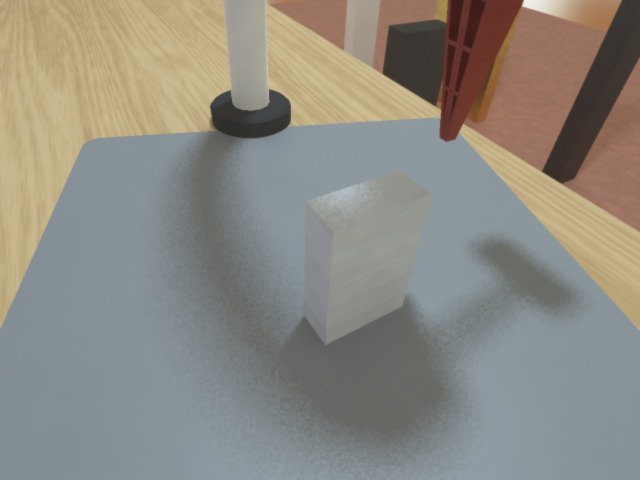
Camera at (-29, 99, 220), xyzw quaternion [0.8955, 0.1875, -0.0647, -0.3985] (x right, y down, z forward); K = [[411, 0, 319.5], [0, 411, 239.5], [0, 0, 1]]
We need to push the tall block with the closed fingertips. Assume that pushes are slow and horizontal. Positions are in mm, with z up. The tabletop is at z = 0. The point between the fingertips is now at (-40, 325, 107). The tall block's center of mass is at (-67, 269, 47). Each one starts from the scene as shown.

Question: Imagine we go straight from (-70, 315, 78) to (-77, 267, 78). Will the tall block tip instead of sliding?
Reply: Yes

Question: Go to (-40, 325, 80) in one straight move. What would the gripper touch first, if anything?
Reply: Nothing

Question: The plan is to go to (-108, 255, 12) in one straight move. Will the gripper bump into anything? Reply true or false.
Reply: true
